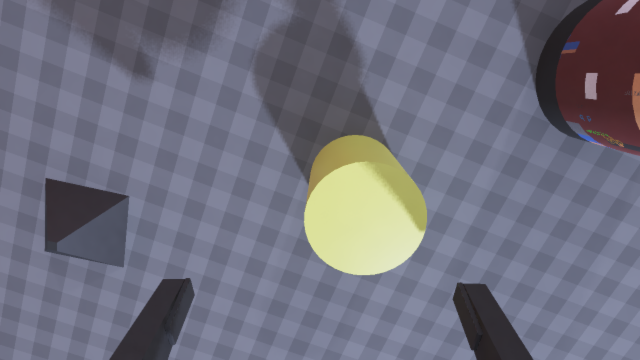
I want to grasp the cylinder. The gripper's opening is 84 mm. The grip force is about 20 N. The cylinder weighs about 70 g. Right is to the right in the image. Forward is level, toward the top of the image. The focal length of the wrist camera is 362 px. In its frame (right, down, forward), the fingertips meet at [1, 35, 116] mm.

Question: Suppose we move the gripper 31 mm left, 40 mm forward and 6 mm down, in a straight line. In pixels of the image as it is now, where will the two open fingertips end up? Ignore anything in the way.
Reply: [86, 162] and [360, 165]

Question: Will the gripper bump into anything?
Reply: No.

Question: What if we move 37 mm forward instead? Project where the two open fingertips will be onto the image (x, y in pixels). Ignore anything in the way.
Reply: [180, 177] and [468, 180]

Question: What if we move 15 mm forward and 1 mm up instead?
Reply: [187, 244] and [460, 248]

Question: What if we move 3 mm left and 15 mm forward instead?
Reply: [179, 243] and [451, 247]

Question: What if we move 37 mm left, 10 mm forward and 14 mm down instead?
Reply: [98, 238] and [336, 241]

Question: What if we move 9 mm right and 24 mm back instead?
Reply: [227, 347] and [474, 351]

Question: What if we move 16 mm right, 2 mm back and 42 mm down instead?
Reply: [263, 235] and [457, 238]

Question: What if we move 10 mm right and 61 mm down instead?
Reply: [258, 214] and [432, 216]
